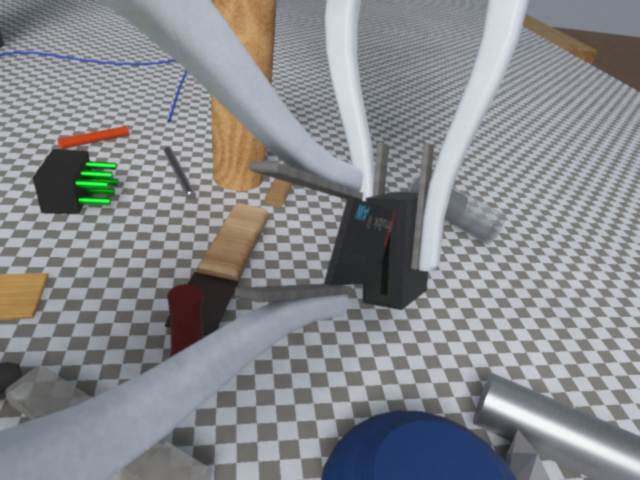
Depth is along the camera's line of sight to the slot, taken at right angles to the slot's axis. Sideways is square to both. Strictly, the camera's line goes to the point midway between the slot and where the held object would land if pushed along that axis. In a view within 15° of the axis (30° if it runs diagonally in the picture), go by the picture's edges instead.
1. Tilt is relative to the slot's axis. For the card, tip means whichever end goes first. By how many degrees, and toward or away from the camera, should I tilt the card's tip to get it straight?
7 degrees, toward the camera.
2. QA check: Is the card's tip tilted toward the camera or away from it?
The tip is tilted 7° away from the camera.
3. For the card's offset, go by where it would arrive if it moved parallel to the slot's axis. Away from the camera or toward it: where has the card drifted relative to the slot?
Toward it
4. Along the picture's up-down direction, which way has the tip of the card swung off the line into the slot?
Downward
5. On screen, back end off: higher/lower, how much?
Higher, 11°
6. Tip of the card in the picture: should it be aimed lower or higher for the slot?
higher
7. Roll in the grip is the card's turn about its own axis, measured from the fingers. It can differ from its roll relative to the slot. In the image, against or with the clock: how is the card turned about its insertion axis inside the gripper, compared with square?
with the clock
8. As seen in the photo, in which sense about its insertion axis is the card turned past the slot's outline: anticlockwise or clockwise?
clockwise
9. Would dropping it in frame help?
Yes
